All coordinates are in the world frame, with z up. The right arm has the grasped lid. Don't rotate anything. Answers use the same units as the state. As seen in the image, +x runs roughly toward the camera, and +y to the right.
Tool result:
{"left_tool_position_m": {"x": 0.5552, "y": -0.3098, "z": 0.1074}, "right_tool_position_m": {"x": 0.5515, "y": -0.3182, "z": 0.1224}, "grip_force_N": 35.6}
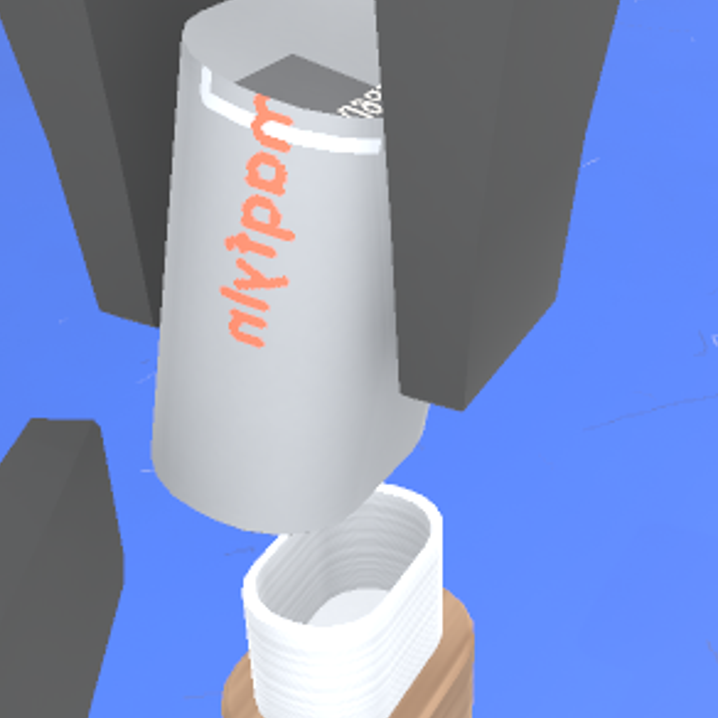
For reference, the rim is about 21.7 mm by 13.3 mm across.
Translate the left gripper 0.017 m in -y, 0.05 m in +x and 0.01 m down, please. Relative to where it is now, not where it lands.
{"x": 0.0500, "y": -0.0170, "z": -0.0100}
